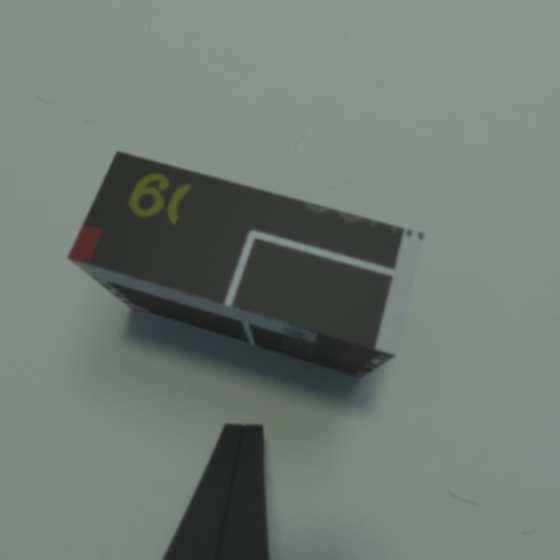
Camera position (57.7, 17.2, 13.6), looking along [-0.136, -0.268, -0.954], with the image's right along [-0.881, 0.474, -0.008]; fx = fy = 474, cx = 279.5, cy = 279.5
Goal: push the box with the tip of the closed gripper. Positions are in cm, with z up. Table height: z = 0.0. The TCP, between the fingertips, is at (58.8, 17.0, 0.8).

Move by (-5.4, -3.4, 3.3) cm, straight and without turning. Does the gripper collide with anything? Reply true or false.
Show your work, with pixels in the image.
Path of the gripper's tip: (244, 443) to (379, 186)
Height above the table: 0.8 cm to 4.1 cm
After 2.4 cm, a finger hits the box at (305, 344).
Answer: true

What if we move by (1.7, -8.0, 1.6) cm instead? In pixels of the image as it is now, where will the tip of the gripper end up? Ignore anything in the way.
(46, 194)

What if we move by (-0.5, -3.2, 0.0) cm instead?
(207, 326)
